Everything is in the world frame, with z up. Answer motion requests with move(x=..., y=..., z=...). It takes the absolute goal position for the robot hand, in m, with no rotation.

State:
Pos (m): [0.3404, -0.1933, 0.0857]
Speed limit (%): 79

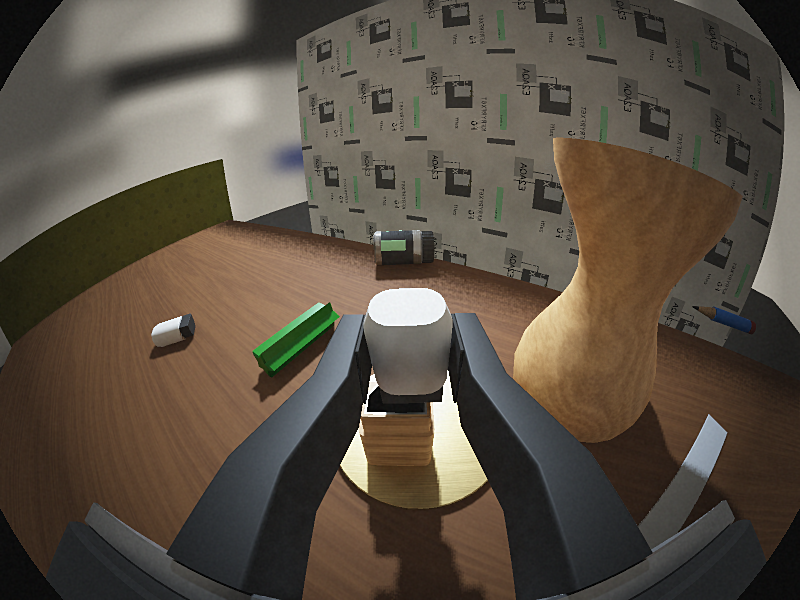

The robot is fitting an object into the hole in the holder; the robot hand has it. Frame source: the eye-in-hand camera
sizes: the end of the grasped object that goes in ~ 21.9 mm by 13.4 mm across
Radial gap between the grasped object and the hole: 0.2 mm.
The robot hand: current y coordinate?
-0.1933 m
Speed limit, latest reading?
79%
